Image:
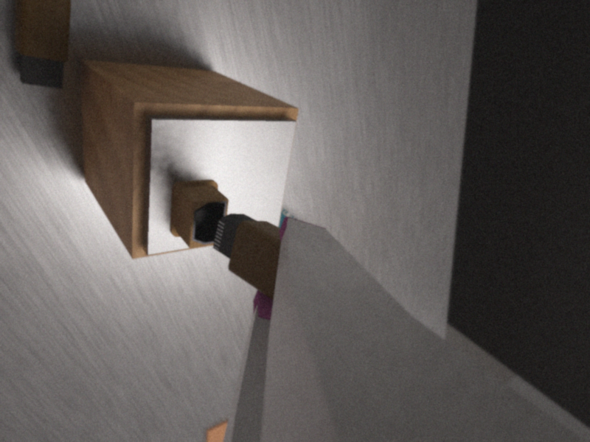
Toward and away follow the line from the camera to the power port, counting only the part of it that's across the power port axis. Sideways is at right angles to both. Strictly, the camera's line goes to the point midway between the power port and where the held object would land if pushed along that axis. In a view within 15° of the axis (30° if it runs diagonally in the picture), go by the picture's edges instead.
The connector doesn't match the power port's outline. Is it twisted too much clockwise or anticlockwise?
clockwise

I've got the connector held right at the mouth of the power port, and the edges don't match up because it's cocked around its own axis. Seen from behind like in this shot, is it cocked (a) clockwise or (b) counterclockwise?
a

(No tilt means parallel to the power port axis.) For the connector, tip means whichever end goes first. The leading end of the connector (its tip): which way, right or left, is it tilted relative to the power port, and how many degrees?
Left, 10°

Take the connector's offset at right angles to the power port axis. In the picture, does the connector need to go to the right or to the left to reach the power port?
It needs to go to the left.

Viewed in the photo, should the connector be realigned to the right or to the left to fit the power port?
Left

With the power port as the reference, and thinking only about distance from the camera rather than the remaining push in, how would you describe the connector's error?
Further from the camera than the target

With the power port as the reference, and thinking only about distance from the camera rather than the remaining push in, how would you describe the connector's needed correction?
Closer to the camera
